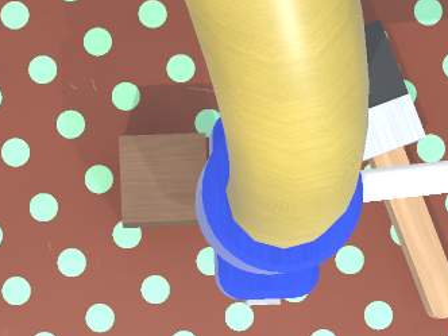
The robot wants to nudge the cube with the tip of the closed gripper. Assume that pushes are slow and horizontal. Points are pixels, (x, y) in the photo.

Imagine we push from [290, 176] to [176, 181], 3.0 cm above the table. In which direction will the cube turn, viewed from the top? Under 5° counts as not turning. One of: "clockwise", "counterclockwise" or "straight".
straight
